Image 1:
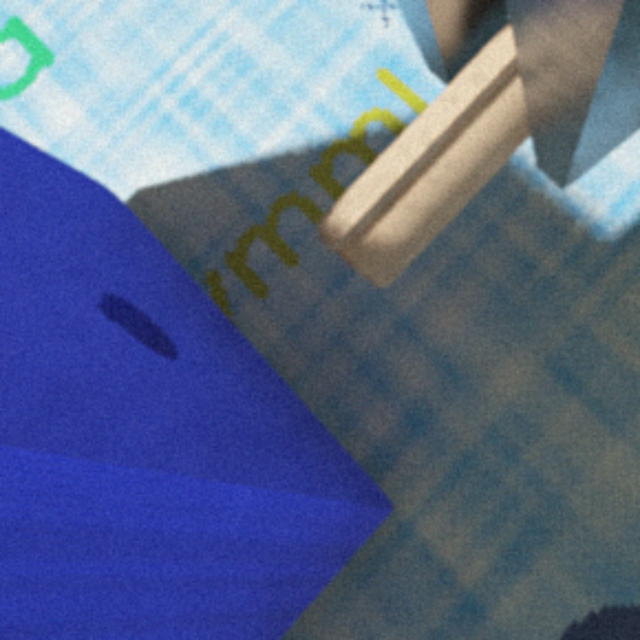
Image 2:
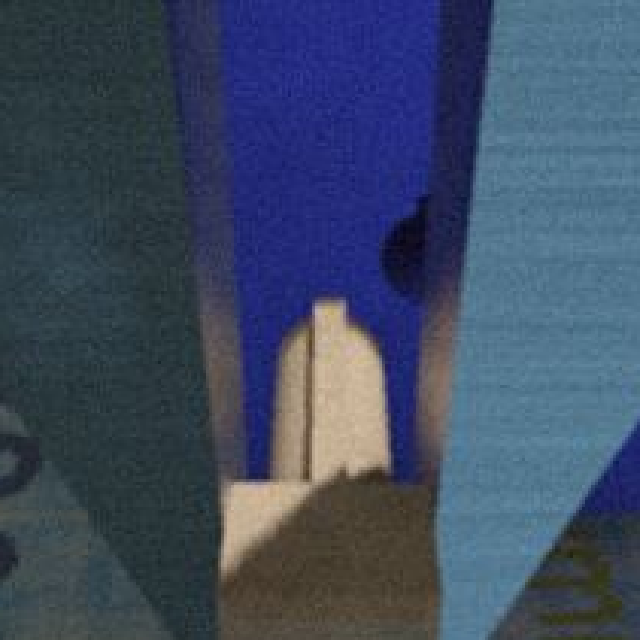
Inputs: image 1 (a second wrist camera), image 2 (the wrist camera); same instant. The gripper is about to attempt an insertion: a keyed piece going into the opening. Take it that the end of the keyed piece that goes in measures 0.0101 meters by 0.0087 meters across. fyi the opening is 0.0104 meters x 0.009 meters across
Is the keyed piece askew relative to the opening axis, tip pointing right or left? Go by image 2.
right

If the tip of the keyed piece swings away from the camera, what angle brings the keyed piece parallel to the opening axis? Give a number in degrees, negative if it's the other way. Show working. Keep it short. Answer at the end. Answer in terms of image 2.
Tip at x=330, y=361
30 mm back along its center line: x=330, y=541
If it were straight, that would be at x=348, y=563
The difference has a component of 23.6 px towards the camera
At about 12.43 px/mm, that's 23.6 / 12.43 = 1.9 mm
Its back end leans asin(1.9 / 30) = 4° that way, so its tip points away from the camera
Answer: -4
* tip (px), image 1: x=349, y=257
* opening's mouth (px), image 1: x=140, y=325
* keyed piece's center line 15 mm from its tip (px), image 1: x=463, y=138
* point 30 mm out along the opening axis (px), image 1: x=371, y=87
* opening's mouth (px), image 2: x=428, y=257
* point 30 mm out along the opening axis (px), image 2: x=466, y=412
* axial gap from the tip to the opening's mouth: 17.1 mm
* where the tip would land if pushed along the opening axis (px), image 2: x=322, y=278
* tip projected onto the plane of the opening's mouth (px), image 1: x=213, y=403
